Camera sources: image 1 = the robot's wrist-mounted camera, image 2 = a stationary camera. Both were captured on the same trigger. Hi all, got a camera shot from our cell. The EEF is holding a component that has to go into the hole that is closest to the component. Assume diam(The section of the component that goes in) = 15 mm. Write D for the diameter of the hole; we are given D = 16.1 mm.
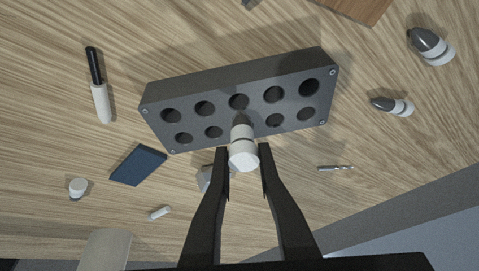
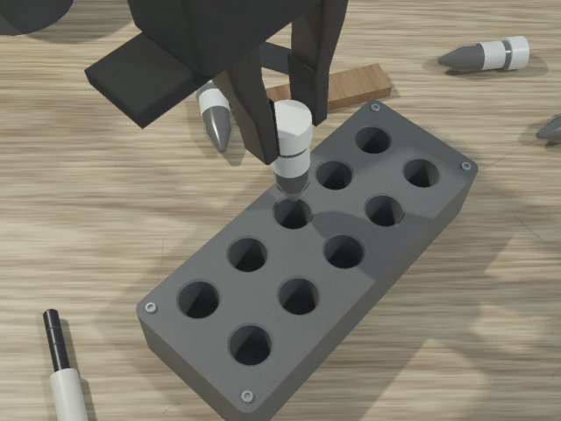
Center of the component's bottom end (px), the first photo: (240, 110)
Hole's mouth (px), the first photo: (239, 102)
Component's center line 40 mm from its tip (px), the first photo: (243, 150)
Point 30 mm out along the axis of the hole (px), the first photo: (243, 129)
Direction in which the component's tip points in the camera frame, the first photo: [-0.03, -0.69, 0.72]
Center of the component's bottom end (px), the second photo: (294, 197)
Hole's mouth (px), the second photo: (293, 212)
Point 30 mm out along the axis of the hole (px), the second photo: (296, 169)
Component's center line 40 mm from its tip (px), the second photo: (288, 135)
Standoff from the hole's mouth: 10.6 mm
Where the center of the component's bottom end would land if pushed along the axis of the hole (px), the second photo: (293, 211)
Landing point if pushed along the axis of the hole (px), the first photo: (239, 102)
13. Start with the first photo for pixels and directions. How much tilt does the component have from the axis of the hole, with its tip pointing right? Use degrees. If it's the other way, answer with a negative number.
4
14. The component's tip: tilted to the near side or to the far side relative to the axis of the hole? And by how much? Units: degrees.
Far side, 4°
